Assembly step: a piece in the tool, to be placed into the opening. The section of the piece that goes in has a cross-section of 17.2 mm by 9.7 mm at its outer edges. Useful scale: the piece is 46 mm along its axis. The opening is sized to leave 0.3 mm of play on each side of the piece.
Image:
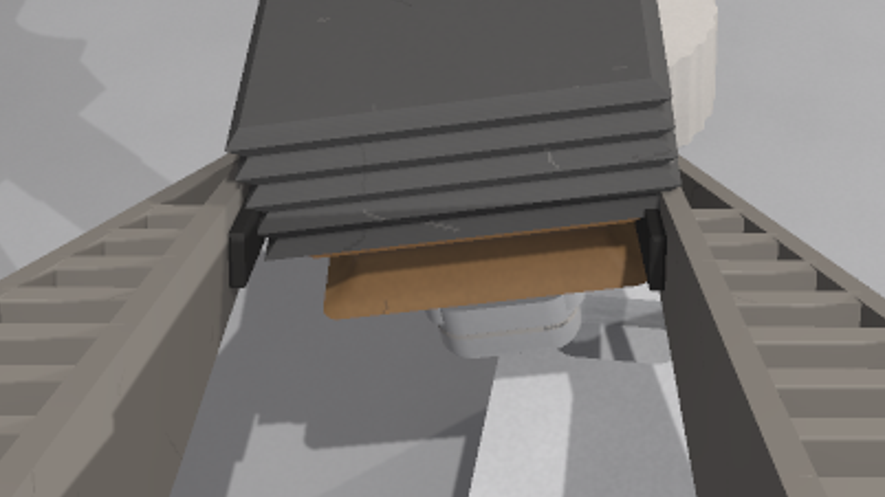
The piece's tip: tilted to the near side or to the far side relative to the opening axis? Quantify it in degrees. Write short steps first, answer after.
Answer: If it were straight, the piece would be seen about 39° from end-on
It's seen about 42° from end-on
Its upper end leans 42 - 39 = 3° to the far side, so its tip points to the near side
Answer: near side, 3°

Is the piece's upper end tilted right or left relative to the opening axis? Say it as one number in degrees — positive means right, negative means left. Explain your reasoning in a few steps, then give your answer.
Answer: Tip at (512, 324)
30 mm back along its center line: (472, 144)
If it were straight, that would be at (494, 149)
The difference has a component of 22.2 px left
At about 9.08 px/mm, that's 22.2 / 9.08 = 2.4 mm
Its upper end leans asin(2.4 / 30) = 5° that way, so its tip points right
Answer: -5

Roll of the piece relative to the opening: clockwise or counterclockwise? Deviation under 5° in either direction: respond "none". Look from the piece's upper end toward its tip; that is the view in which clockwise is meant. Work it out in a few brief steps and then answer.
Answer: Across its tip, its midline runs from (446, 332) to (578, 317)
Matched to the opening, that would run from (447, 322) to (577, 326)
So it's rolled about 10° counterclockwise
Answer: counterclockwise

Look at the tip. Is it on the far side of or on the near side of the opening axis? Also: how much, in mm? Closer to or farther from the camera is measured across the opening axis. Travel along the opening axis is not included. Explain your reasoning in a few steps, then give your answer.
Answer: Tip at (512, 324), opening at (618, 328)
Gap along the axis ≈ 9.9 mm
Pushed straight in, it lands at (517, 374)
Its miss has a component of 39.7 px to the near side
Scale that way ≈ 6.3 px/mm
Offset = 39.7 / 6.3 = 6.3 mm
Answer: near side, 6.3 mm

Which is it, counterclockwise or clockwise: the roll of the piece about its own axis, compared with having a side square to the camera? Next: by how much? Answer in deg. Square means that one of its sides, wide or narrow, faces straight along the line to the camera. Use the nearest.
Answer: clockwise, 9°

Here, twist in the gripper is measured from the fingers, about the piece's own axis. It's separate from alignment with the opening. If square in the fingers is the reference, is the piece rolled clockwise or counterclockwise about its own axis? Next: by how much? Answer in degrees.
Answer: counterclockwise, 1°

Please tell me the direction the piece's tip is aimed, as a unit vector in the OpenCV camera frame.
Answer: [0.13, 0.80, 0.59]

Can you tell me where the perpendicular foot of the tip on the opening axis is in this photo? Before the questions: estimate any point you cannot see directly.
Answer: (617, 278)
